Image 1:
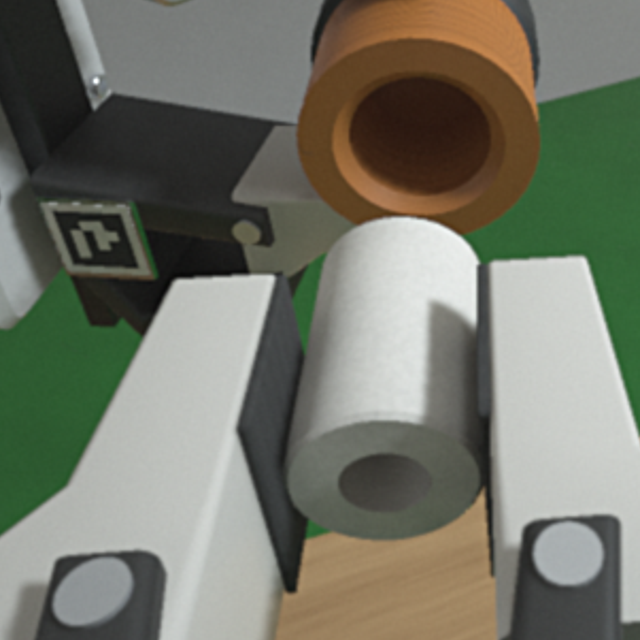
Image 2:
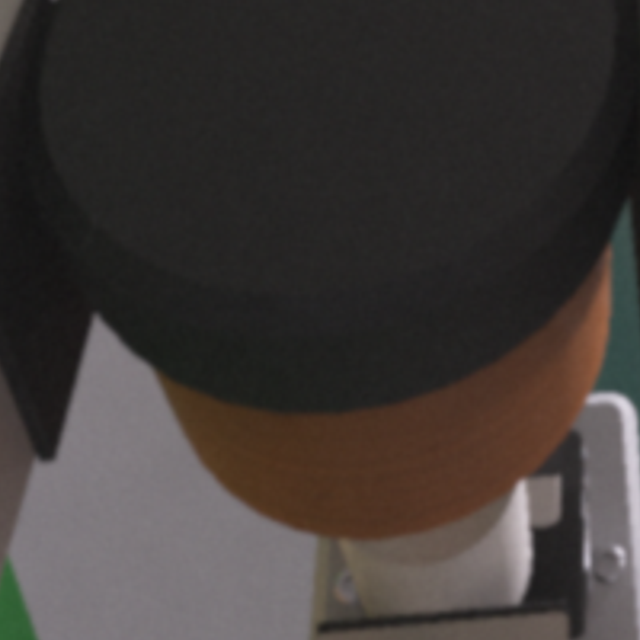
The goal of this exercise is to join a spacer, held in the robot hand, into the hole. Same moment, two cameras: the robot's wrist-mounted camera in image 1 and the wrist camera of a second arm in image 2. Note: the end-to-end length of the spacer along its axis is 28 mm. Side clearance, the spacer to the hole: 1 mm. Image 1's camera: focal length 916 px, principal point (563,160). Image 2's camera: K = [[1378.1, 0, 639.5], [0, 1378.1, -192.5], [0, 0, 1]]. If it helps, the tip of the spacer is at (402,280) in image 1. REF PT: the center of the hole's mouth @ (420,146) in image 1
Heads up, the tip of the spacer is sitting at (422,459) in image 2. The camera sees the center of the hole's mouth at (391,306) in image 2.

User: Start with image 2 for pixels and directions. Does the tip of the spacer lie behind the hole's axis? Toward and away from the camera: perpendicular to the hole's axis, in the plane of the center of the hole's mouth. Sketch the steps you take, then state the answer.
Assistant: Image 2: tip at (422,459), hole at (391,306)
Image 1: tip at (402,280), hole at (420,146)
Let g be the gap along the axis, d the offset away from image 2's camera, and s the offset to the right in image 2
s ≈ 0.0 mm
In image 2 it looks 13.8 mm out along the axis: 0.46 g - 0.89 d = 13.8
In image 1 it looks 15.6 mm out along the axis: 0.55 g + 0.06 d - 0.83 s = 15.6
Solving: g = 28.5 mm, d = -0.8 mm
=> No

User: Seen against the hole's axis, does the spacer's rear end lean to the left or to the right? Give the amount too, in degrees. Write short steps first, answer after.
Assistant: Tip at (422,459)
20 mm back along its center line: (439,535)
If it were straight, that would be at (438,536)
The difference has a component of 1.0 px to the right
At about 10.11 px/mm, that's 1.0 / 10.11 = 0.1 mm
Its rear end leans asin(0.1 / 20) = 0° that way
=> 0 degrees

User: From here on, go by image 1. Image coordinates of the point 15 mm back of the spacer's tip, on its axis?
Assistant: (394,377)

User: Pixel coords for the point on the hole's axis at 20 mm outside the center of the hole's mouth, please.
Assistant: (412,235)

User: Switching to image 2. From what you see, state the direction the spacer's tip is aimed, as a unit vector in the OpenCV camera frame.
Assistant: [0.02, -0.72, -0.69]

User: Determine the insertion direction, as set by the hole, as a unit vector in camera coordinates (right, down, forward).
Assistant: [0.03, -0.72, -0.69]

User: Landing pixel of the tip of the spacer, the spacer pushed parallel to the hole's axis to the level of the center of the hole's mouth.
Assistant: (393,315)

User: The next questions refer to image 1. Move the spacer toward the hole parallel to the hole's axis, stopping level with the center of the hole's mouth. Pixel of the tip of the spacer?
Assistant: (414,146)
